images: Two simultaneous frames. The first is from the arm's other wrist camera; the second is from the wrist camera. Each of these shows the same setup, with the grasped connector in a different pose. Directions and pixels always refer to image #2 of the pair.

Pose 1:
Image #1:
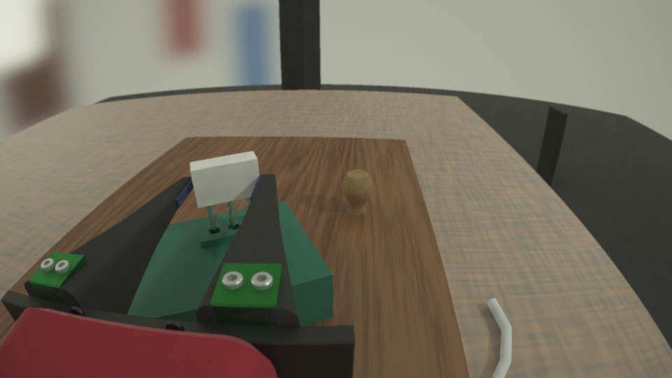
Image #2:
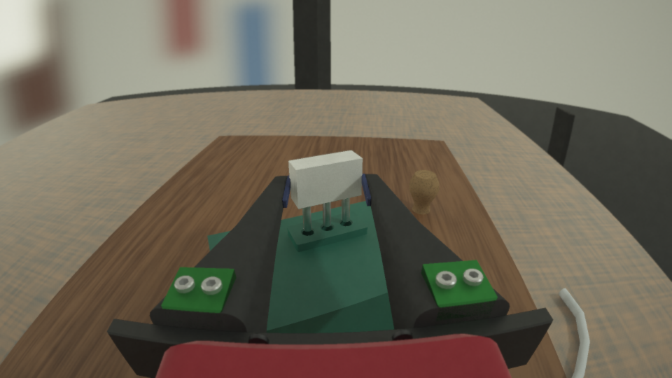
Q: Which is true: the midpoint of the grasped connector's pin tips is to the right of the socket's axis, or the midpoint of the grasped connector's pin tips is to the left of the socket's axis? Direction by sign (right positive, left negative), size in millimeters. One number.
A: -0.1
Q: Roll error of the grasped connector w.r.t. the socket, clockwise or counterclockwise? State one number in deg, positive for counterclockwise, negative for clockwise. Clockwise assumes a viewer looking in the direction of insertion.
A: 0
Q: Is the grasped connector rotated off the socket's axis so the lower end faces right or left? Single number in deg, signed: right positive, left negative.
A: 0
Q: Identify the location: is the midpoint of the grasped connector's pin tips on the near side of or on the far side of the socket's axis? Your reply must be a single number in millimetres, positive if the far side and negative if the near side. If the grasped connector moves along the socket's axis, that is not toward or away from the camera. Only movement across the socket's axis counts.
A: 0.3
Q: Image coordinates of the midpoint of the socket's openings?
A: (327, 226)

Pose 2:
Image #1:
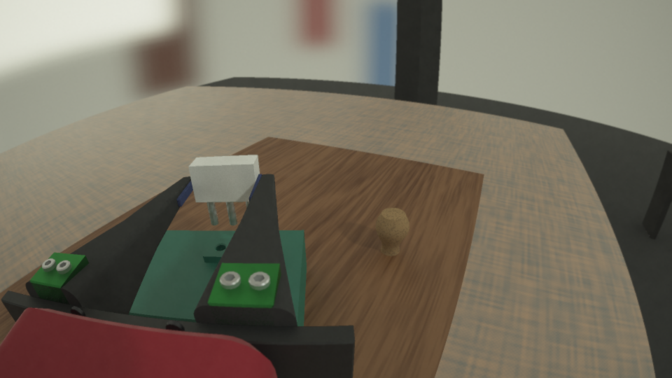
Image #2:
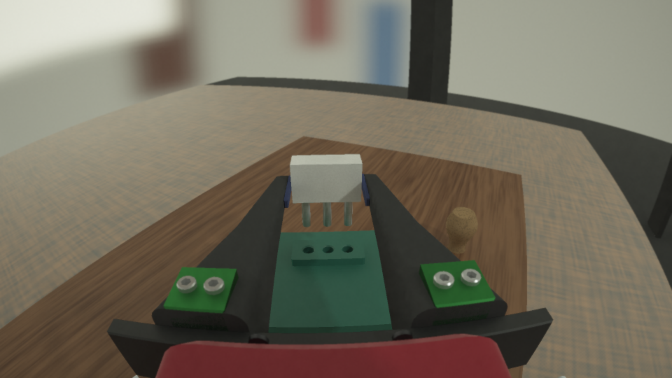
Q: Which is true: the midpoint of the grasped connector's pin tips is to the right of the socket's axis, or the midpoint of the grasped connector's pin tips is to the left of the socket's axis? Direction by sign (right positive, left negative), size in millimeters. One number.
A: 0.0
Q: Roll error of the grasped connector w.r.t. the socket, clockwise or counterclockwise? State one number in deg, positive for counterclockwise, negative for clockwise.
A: 0
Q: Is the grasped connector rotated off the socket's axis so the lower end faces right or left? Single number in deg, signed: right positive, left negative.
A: 0
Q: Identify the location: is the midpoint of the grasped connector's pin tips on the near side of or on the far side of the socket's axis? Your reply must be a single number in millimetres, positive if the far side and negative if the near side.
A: 0.0
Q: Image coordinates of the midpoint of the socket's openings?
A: (328, 249)
